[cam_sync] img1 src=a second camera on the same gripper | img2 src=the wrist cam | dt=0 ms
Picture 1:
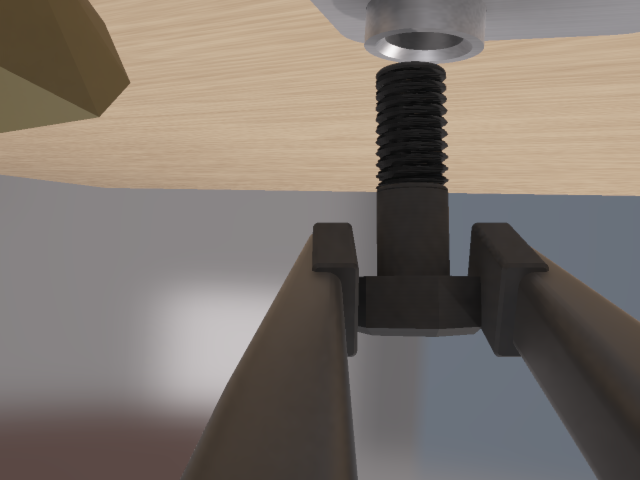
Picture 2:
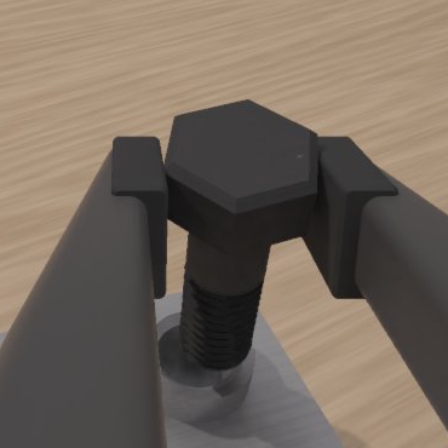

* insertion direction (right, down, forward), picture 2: [-0.06, 0.79, 0.61]
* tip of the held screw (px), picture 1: (410, 72)
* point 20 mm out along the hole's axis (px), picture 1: (416, 165)
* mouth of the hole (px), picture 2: (195, 348)

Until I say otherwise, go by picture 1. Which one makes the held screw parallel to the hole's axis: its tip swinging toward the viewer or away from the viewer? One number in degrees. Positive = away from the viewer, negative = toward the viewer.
-4

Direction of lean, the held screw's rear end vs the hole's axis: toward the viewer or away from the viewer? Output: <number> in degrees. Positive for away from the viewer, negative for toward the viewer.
-4
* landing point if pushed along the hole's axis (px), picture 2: (210, 360)
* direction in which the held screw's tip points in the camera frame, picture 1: [0.00, -1.00, 0.09]
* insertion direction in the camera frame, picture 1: [0.06, -1.00, 0.01]
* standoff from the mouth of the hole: 5 mm
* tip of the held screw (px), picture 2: (214, 341)

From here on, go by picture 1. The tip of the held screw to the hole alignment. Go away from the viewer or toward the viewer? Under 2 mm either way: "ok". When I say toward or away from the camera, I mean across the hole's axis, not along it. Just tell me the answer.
away
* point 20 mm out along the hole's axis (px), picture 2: (211, 265)

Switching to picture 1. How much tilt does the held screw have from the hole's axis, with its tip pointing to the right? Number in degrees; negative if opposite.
-4

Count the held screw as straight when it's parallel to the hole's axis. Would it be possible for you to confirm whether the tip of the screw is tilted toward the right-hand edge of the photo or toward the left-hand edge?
It is tilted toward the left-hand edge.
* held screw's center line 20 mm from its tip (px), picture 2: (226, 261)
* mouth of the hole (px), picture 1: (423, 47)
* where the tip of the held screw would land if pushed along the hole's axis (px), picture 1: (412, 42)
